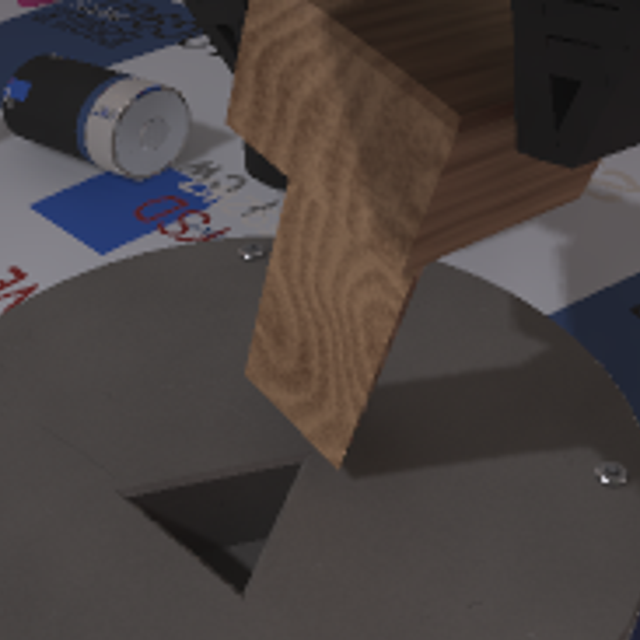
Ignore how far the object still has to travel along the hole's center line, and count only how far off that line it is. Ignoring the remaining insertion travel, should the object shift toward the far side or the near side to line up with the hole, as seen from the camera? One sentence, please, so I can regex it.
It should shift toward the near side.

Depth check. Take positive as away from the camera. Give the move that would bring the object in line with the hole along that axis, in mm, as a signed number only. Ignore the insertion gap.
-14.9

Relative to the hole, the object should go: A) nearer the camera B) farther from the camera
A

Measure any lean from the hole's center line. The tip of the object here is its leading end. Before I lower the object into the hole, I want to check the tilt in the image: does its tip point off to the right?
No

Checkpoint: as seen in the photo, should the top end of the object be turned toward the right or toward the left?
left

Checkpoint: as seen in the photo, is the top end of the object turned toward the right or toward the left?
right

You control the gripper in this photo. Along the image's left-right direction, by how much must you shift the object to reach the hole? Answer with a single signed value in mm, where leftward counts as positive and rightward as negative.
+15.3 mm

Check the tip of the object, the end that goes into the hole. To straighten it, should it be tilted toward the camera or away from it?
Toward the camera

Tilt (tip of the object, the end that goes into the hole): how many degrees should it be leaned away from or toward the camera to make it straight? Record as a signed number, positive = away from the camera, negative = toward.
-12.8°
